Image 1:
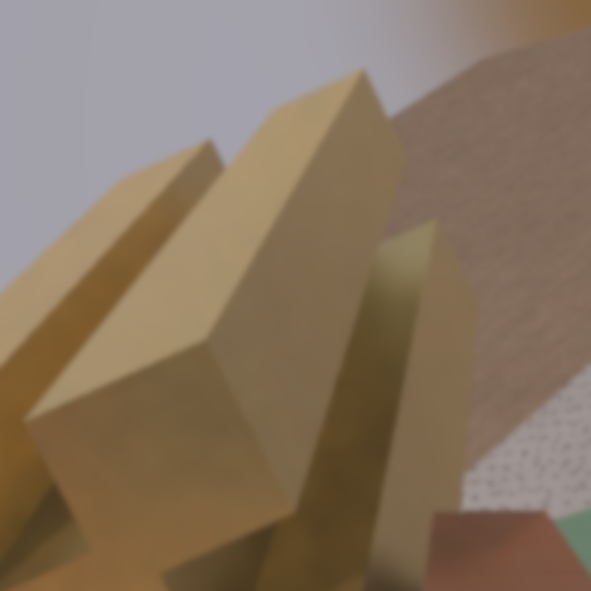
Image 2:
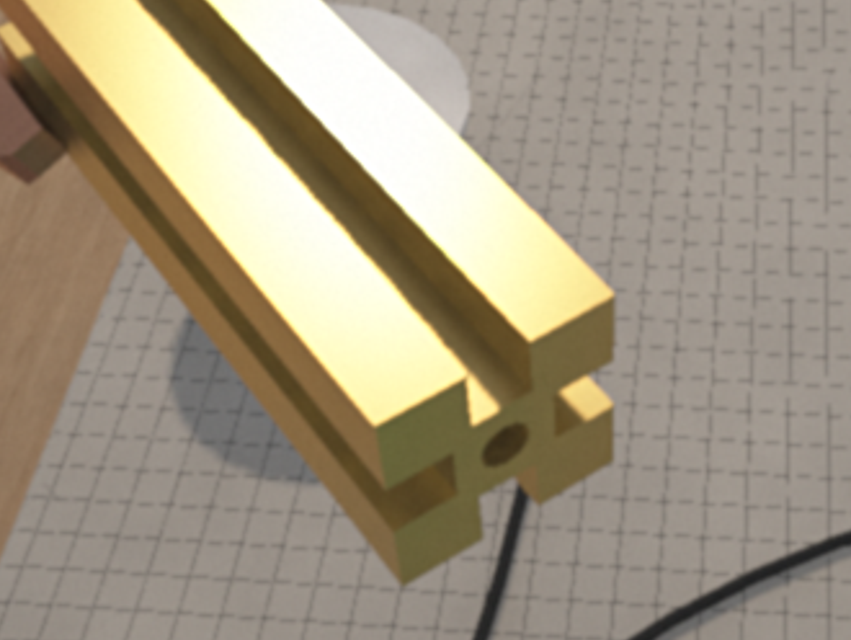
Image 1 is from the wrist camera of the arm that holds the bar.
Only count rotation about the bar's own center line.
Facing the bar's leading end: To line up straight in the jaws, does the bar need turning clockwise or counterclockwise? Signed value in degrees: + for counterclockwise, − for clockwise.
24
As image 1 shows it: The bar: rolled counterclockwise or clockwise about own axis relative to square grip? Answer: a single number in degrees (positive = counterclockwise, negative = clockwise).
24
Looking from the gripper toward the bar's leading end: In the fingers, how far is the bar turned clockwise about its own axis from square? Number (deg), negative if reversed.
-24
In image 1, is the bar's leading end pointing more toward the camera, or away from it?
Away
